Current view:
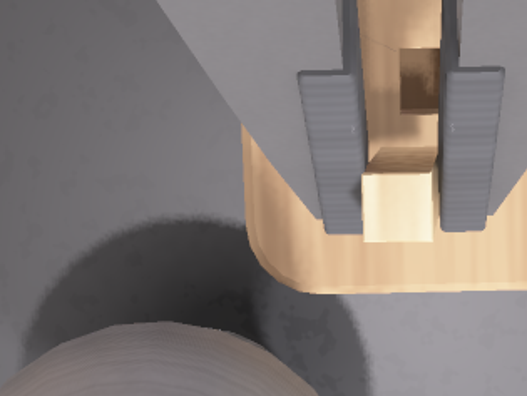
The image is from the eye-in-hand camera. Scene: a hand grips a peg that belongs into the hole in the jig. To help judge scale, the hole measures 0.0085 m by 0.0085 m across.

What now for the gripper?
Tilt the peg's rear end 3° right, pivoting on its leading end. Move the peg 3 mm right and 12 mm up in the image. Then guide it straight in.
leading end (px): (411, 176)
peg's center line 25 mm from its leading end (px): (399, 201)
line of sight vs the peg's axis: 7°
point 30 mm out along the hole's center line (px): (439, 94)
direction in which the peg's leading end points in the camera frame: [0.03, -0.18, 0.98]

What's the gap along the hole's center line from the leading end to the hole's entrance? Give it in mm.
Unclear from nearly end-on: about 0 to 15 mm. A side view would settle it.
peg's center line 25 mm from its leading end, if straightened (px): (412, 202)
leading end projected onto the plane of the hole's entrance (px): (410, 170)
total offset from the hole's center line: 12 mm
